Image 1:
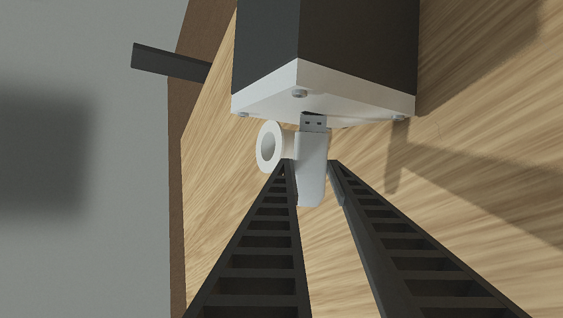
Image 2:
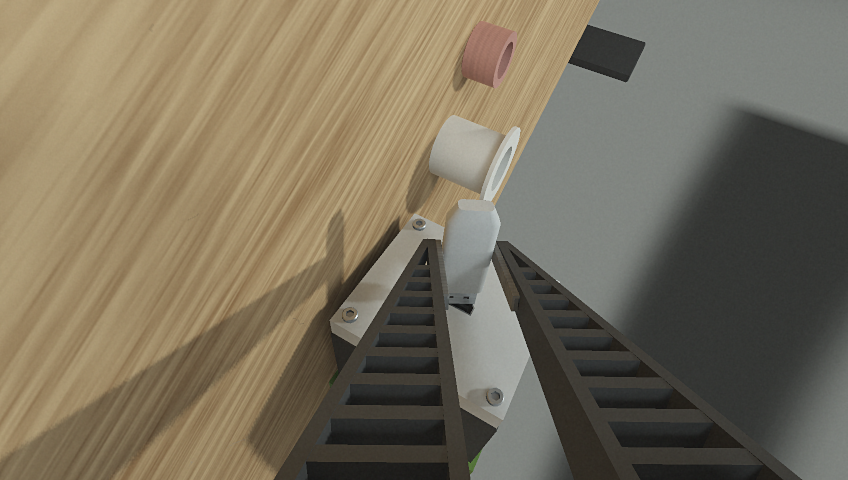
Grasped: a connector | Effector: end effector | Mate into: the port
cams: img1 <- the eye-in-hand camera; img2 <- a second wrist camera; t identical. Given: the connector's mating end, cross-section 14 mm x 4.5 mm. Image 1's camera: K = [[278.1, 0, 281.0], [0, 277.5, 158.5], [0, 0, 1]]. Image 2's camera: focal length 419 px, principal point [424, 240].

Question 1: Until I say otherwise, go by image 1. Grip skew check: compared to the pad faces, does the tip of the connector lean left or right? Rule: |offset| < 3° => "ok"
ok
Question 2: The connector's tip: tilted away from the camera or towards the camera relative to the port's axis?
Towards
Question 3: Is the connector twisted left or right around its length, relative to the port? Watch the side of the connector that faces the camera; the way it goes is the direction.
Left
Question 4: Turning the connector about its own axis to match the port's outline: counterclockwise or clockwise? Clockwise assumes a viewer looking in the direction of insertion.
Clockwise
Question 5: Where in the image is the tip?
[313, 115]
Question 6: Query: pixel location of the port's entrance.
[313, 114]
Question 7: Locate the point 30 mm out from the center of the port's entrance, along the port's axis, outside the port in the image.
[310, 170]
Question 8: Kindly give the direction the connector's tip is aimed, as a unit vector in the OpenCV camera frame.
[0.06, -1.00, -0.08]
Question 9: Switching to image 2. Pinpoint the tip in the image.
[456, 299]
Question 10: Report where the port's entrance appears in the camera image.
[456, 300]
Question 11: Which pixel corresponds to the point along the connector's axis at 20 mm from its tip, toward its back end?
[463, 265]
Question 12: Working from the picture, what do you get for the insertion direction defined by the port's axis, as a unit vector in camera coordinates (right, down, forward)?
[-0.08, 0.62, 0.78]
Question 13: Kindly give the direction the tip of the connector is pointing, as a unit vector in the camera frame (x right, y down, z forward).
[-0.08, 0.72, 0.69]
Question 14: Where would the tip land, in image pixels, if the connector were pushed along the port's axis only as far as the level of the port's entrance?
[456, 300]
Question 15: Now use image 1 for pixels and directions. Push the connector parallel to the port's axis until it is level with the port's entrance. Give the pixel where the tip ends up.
[313, 114]
